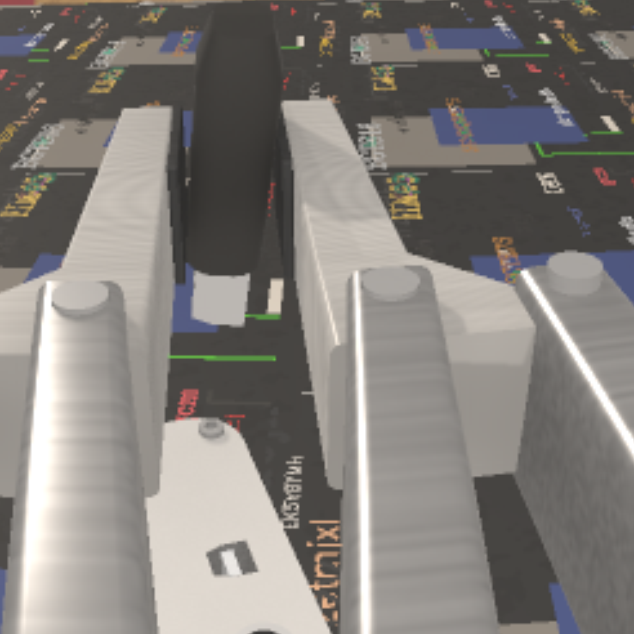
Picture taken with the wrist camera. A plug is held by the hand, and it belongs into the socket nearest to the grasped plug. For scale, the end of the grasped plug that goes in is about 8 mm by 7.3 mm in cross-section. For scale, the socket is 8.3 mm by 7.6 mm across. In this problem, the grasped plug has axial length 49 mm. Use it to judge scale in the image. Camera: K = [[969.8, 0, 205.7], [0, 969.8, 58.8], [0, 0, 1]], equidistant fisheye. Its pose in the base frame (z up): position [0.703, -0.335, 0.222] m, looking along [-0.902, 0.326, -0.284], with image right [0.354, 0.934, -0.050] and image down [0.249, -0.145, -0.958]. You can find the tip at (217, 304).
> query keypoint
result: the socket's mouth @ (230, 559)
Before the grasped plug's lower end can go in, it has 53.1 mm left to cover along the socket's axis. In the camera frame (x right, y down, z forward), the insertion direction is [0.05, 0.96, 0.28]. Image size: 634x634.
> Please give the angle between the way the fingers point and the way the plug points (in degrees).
72
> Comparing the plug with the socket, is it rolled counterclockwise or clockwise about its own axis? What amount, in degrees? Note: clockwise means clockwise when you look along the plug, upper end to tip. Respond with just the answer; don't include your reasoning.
13° clockwise
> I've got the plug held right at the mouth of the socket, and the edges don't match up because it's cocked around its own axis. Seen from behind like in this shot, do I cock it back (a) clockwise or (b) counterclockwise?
b
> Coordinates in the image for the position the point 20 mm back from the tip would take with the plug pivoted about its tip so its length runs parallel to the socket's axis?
(211, 178)
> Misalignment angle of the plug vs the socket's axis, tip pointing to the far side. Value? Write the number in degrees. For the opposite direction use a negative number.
+19
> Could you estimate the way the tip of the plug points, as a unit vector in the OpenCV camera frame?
[-0.05, 0.82, 0.57]
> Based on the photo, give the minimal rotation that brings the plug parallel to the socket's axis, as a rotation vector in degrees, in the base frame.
[-1, -19, 0]
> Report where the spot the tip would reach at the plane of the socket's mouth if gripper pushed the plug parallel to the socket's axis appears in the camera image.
(231, 560)
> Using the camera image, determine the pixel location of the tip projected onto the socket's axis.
(217, 304)
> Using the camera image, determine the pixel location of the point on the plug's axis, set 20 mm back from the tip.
(226, 205)
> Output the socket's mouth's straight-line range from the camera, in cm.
17.5 cm
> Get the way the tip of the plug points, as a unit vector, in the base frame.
[-0.33, 0.02, -0.94]
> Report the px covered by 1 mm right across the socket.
5.8
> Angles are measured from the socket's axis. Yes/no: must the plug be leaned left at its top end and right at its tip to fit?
yes
